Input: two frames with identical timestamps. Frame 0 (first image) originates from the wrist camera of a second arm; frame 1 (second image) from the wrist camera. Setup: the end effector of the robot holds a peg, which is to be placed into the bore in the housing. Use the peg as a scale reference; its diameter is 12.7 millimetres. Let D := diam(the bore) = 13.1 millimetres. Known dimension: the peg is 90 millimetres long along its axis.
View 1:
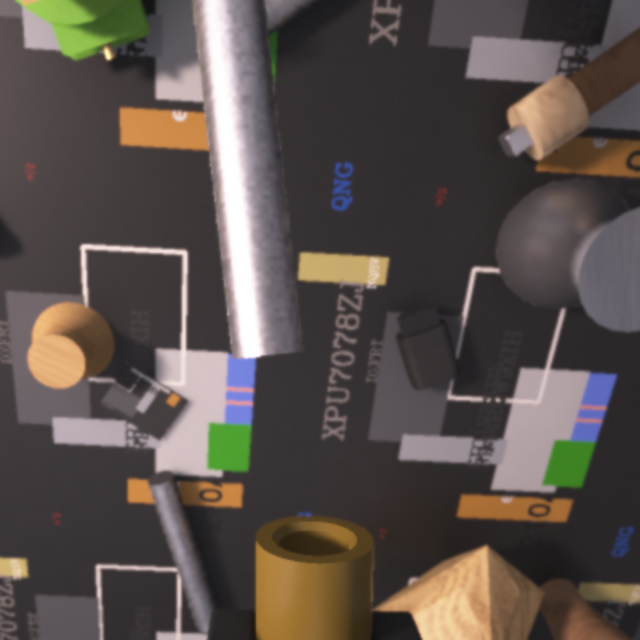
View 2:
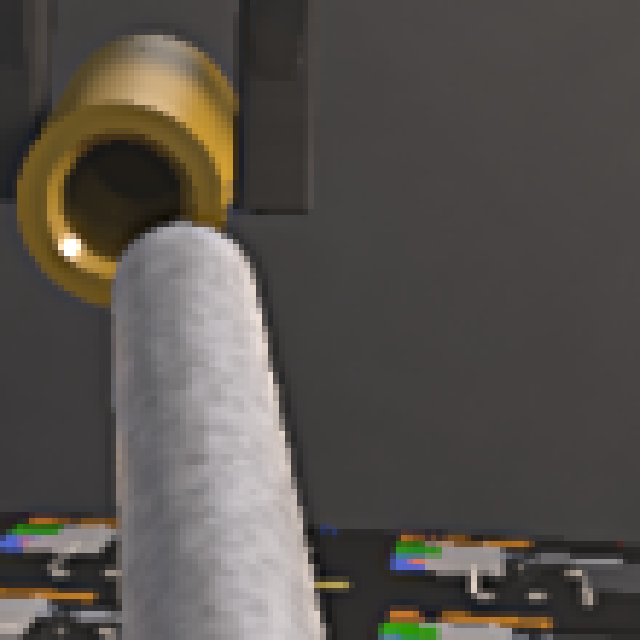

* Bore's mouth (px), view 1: (314, 537)
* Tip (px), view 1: (267, 355)
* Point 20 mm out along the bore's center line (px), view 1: (315, 433)
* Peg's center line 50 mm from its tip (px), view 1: (236, 71)
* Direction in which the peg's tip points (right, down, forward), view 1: [0.11, 0.99, 0.03]
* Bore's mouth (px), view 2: (120, 205)
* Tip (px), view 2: (183, 292)
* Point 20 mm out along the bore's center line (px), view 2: (101, 260)
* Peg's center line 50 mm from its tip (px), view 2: (218, 606)
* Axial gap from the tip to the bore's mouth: 34.6 mm
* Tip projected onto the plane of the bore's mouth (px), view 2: (203, 192)
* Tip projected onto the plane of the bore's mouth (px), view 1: (268, 541)
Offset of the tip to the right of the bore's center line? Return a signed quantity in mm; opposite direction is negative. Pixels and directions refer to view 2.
8.0
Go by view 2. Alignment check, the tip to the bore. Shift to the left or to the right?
Left
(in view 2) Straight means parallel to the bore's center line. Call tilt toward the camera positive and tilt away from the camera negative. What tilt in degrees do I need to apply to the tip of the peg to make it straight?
-4°
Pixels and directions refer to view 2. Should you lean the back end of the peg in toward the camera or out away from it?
toward
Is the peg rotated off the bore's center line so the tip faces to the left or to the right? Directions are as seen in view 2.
Left
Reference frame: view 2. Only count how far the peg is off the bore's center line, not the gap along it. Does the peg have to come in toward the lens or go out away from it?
out
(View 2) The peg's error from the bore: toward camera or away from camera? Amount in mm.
Toward camera, 3.9 mm.
